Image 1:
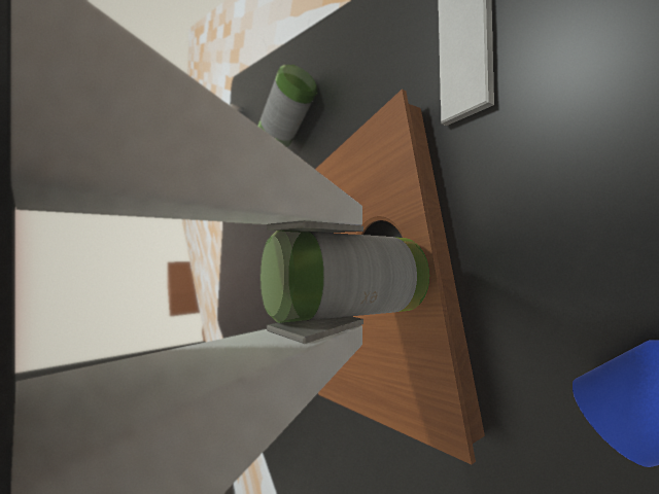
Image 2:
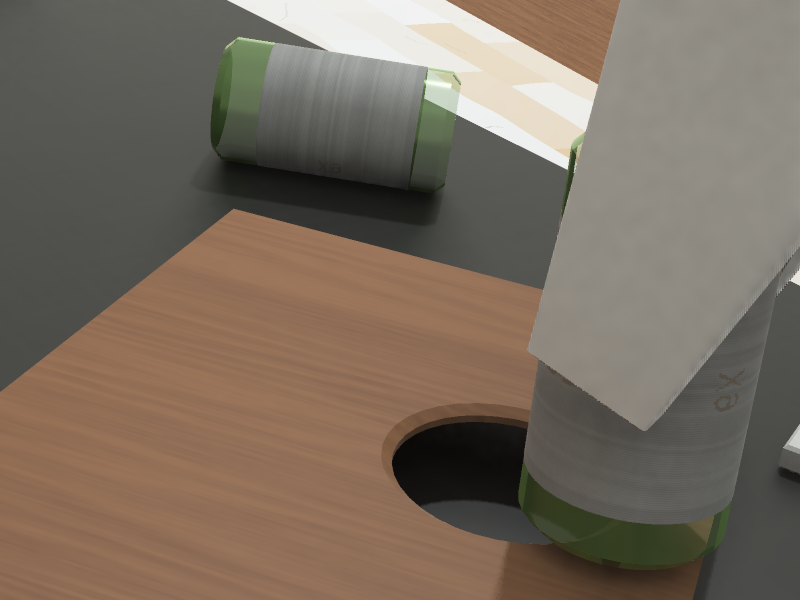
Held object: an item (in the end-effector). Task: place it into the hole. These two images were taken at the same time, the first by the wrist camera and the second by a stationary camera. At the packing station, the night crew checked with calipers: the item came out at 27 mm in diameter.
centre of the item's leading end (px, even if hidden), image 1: [405, 273]
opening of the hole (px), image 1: [376, 257]
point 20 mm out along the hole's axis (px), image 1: [338, 258]
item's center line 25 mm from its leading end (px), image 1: [348, 274]
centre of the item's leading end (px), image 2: [618, 522]
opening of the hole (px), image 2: [508, 468]
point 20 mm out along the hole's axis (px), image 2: [533, 342]
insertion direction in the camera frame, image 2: [-0.14, 0.89, 0.43]
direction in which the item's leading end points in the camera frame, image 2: [-0.10, 0.92, 0.37]
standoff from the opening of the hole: 2.5 mm
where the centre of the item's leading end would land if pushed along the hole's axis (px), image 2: [614, 538]
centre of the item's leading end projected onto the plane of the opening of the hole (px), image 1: [410, 273]

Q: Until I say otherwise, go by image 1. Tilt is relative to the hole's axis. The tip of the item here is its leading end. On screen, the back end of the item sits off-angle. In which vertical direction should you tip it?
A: Down

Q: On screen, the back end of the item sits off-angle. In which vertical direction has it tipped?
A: Up

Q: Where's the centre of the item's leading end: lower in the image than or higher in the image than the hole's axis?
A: lower

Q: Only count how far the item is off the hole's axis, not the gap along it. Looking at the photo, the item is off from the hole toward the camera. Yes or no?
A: Yes

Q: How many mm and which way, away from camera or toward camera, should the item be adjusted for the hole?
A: 18.1 mm away from the camera.

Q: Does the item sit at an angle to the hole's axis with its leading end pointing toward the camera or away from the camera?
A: toward
